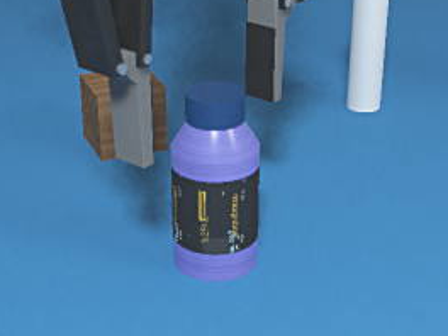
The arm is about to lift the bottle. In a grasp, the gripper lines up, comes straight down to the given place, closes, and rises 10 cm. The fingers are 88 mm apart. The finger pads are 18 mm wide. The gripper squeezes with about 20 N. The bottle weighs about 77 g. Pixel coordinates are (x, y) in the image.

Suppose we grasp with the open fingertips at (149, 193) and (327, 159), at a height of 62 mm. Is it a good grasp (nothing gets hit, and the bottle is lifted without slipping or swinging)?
No
